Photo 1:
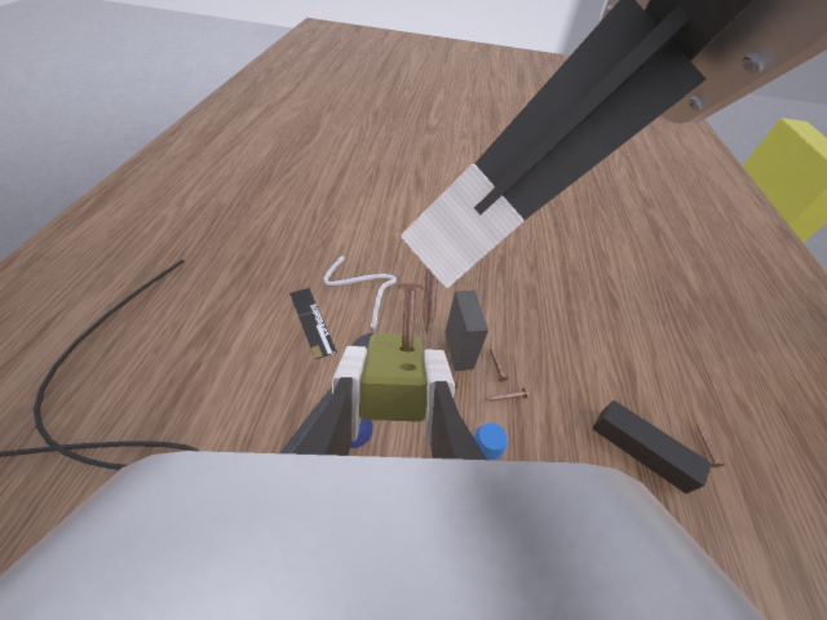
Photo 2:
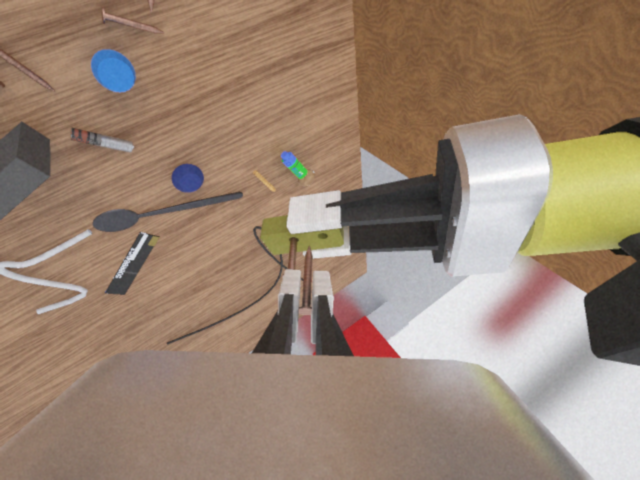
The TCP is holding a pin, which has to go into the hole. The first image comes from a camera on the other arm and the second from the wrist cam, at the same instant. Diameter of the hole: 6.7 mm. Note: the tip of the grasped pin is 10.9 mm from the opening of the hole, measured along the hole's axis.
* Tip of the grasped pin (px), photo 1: x=427, y=334
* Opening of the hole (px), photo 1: x=407, y=367
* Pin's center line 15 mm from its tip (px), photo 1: x=430, y=296
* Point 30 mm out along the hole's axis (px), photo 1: x=412, y=288
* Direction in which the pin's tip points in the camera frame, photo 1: [-0.06, 0.97, 0.24]
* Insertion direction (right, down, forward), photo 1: [-0.06, 0.97, 0.25]
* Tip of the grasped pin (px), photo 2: x=309, y=245
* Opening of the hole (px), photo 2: x=322, y=236
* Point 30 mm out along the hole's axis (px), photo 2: x=322, y=278
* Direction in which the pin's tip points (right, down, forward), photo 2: [0.02, -0.83, 0.56]
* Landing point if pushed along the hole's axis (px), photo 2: x=310, y=231
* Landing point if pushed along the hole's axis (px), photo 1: x=425, y=361

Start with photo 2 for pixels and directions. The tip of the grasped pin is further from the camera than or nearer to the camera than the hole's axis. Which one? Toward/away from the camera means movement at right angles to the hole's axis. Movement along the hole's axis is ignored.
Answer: Nearer

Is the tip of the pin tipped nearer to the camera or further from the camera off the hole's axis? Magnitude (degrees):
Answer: 0°
